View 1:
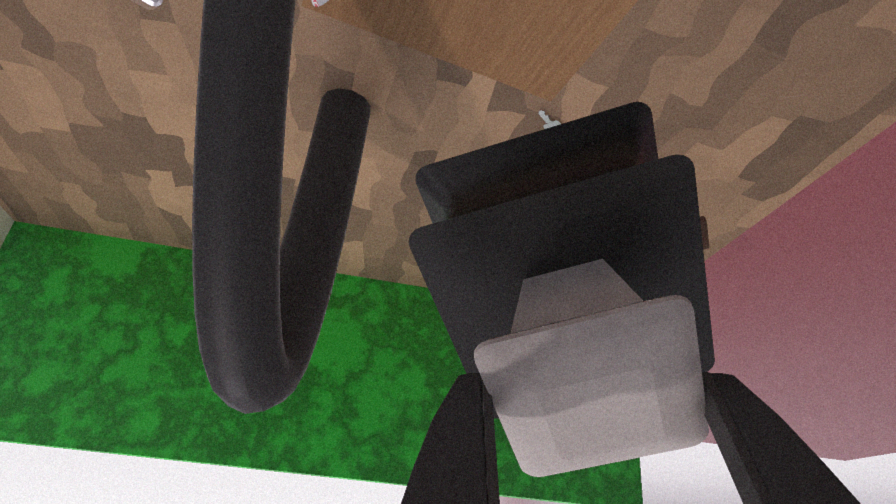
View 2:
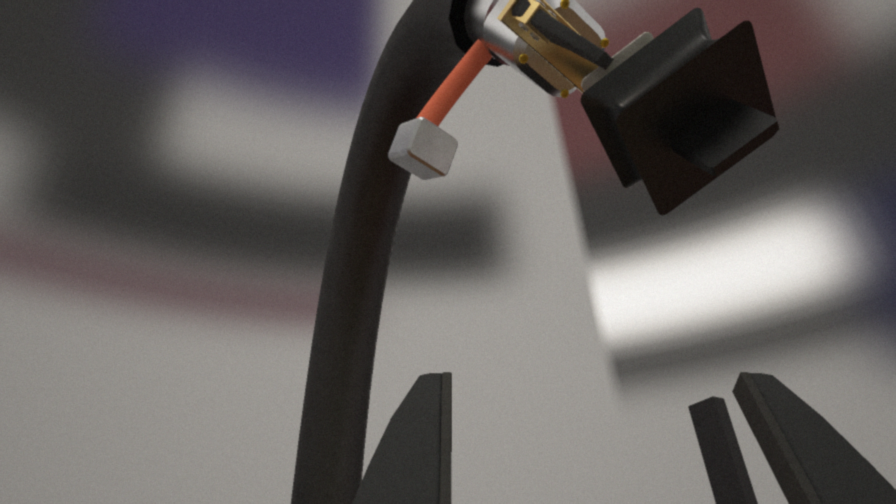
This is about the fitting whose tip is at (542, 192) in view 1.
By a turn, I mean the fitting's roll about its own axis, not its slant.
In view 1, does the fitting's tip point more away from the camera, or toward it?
away
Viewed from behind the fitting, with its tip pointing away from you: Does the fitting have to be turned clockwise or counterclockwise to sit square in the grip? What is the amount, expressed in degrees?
18 deg clockwise
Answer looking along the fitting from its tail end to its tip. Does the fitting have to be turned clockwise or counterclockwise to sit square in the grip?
clockwise
